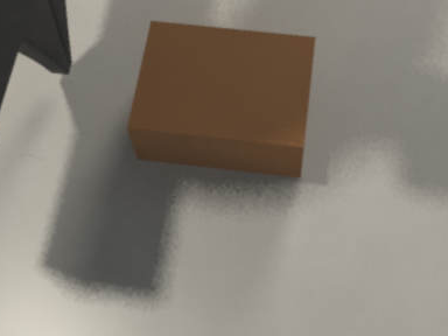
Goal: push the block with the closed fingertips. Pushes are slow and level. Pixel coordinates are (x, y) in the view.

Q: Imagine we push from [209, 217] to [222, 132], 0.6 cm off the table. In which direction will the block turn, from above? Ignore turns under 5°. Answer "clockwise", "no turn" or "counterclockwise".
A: no turn
